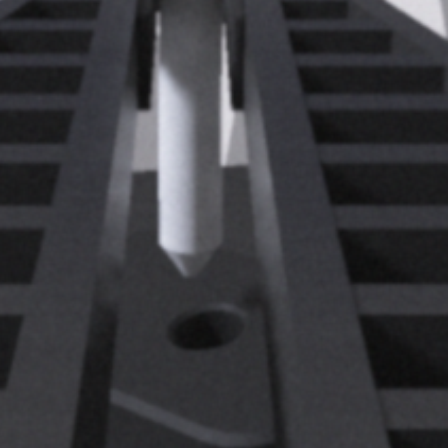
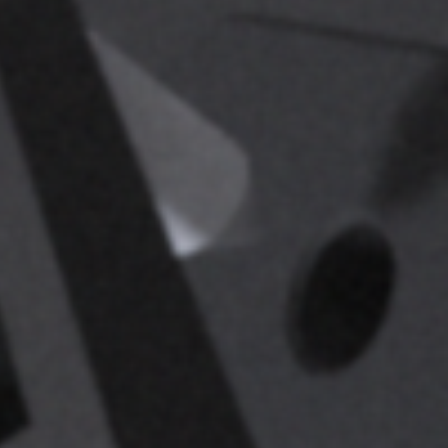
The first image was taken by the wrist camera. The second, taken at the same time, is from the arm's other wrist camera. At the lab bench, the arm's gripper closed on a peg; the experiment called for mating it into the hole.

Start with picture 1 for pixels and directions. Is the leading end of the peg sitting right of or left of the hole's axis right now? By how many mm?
left, 0.6 mm

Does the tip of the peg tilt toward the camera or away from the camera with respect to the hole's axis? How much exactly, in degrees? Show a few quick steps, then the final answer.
If it were straight, the peg would be seen about 61° from end-on
It's seen about 64° from end-on
Its back end leans 64 - 61 = 3° away from the camera, so its tip points toward the camera
Final answer: toward, 3°

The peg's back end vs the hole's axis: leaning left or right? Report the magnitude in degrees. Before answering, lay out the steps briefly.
Tip at [190, 274]
30 mm back along its center line: [190, 20]
If it were straight, that would be at [138, 31]
The difference has a component of 53.7 px right
At about 9.27 px/mm, that's 53.7 / 9.27 = 5.8 mm
Its back end leans asin(5.8 / 30) = 11° that way, so its tip points left
Final answer: right, 11°

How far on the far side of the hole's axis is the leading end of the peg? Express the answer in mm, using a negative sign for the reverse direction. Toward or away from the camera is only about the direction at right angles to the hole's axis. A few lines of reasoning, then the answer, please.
Picture 1: tip at [190, 274], hole at [207, 326]
Picture 2: tip at [247, 233], hole at [339, 292]
Let g be the gap along the axis, d the offset away from picture 1's camera, and s the offset to the right in picture 1
s ≈ -0.6 mm
In picture 1 it looks 6.0 mm out along the axis: 0.85 g + 0.52 d = 6.0
In picture 2 it looks -0.9 mm across the axis (down is positive): -0.6 d - 0.8 s = -0.9
Solving: g = 5.7 mm, d = 2.3 mm
Final answer: 2.3
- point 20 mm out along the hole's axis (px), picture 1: [173, 169]
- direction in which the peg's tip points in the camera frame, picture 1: [0.00, 0.97, 0.25]
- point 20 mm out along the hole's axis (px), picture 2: [59, 167]
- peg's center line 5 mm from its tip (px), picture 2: [190, 188]
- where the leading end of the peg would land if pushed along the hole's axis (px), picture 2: [323, 266]
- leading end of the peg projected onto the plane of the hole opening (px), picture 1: [199, 316]

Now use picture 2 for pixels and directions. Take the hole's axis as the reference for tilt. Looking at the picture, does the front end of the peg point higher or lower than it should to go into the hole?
lower
